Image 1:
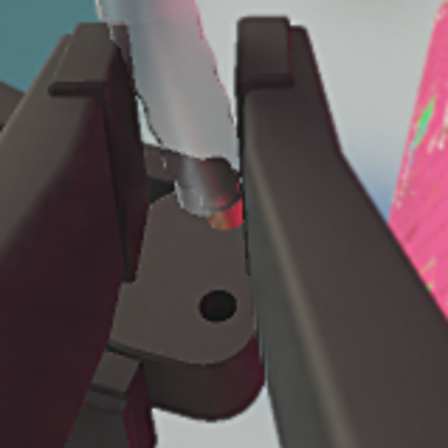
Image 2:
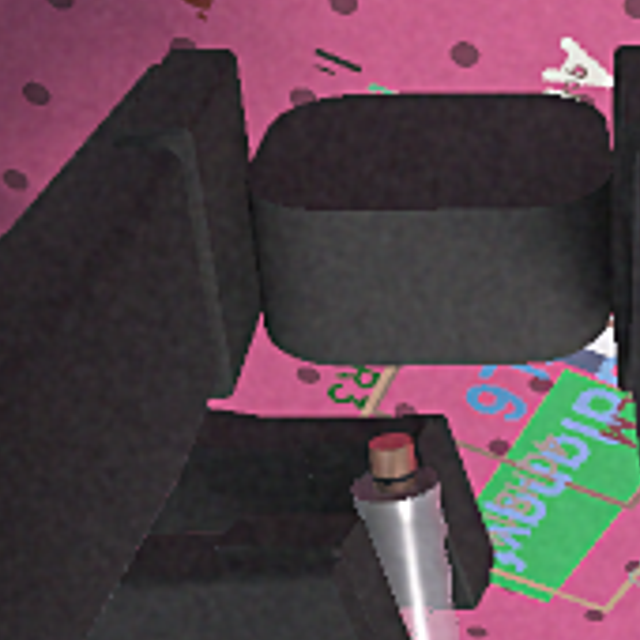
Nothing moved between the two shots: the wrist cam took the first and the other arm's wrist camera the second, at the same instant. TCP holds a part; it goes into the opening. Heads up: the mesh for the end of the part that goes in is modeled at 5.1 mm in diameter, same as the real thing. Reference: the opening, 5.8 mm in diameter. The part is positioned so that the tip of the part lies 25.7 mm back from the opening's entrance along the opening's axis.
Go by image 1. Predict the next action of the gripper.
Tilt the part's tail end 11 degrees right and 11 degrees toward the camera, pivoting on its tip. Shift the part 2.9 mm left and 4.5 mm away from the camera. Then guide it straight in.
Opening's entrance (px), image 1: [217, 305]
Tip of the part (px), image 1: [228, 217]
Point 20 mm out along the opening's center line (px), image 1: [206, 221]
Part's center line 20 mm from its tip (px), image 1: [180, 91]
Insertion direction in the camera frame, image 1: [0.01, 0.71, 0.71]
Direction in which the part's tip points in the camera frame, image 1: [0.23, 0.79, 0.57]
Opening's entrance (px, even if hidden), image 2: [394, 266]
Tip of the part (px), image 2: [390, 441]
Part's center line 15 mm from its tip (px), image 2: [406, 562]
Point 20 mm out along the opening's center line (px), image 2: [406, 426]
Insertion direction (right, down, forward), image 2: [-0.01, -0.89, -0.45]
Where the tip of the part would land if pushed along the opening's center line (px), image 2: [373, 245]
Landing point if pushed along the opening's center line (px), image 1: [240, 328]
